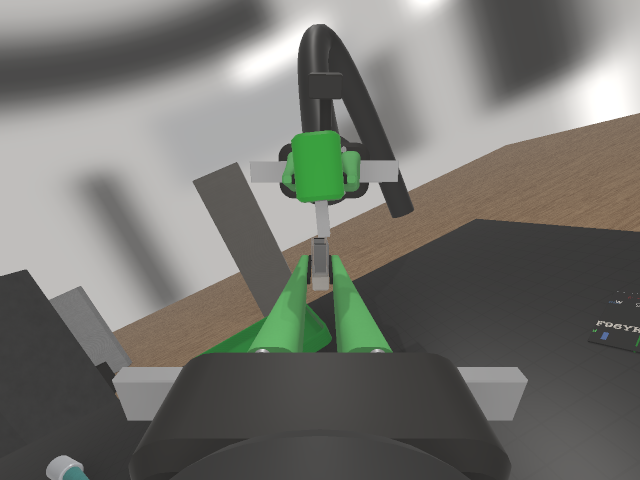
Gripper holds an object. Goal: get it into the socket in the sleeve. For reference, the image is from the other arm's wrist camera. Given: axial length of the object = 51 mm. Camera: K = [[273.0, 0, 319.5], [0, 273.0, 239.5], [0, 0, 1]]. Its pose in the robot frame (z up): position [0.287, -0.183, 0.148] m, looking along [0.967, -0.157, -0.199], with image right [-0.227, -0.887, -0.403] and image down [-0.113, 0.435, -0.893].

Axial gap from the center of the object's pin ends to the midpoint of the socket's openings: 1.11 cm
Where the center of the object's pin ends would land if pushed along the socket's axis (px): (324, 255)

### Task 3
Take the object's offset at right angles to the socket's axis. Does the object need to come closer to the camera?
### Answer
No.

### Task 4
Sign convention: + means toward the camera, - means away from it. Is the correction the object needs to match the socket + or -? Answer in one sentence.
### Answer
The correction is -.

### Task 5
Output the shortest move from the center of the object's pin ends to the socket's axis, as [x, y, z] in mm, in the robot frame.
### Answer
[27.9, -5.3, 2.7]
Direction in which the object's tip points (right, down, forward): [0.09, 0.99, 0.11]

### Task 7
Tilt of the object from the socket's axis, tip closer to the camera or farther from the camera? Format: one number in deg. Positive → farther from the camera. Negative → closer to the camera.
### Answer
-10

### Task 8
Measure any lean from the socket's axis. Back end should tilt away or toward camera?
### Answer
toward

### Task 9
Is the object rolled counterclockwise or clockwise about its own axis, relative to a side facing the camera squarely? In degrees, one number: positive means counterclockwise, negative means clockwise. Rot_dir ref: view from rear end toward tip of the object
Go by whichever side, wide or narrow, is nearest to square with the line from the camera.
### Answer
-2

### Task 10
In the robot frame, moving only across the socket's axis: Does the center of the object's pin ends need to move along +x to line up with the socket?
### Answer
Yes
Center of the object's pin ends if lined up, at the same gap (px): (319, 224)
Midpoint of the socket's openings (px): (319, 241)

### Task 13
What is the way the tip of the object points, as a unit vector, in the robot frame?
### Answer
[-0.02, 0.34, -0.94]

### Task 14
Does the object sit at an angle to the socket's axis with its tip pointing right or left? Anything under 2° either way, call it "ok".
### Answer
Right

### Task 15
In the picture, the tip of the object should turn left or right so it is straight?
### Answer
left
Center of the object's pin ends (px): (324, 236)

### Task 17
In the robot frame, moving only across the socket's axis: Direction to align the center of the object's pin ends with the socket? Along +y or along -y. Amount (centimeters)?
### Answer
-y, 0.53 cm

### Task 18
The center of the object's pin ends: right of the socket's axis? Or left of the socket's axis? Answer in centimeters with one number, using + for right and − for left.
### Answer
+0.28

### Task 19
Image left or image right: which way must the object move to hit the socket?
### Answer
Image left
